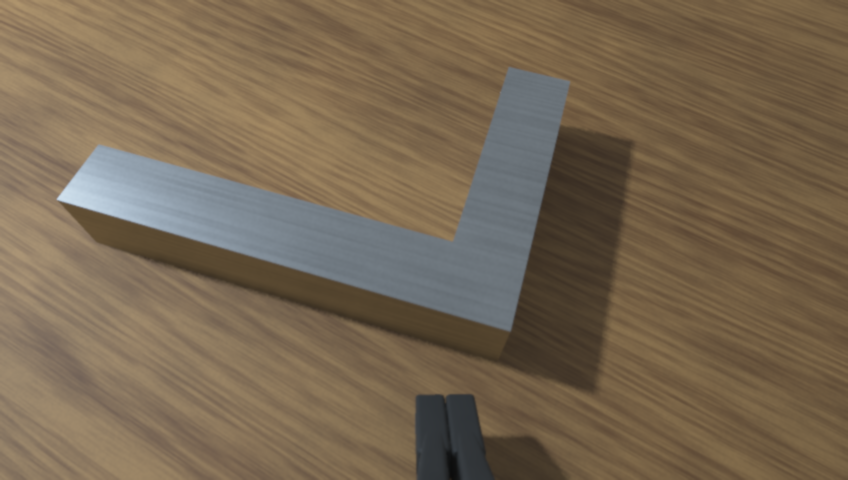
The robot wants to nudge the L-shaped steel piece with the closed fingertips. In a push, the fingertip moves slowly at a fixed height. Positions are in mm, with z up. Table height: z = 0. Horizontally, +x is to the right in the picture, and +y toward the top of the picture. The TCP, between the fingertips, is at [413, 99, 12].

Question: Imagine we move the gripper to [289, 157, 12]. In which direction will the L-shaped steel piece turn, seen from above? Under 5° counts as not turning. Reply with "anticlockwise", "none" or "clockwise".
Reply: none

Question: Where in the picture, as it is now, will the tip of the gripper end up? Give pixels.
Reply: [19, 208]

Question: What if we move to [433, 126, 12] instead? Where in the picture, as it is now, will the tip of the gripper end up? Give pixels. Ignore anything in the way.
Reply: [515, 309]

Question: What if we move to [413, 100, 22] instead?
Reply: [446, 395]
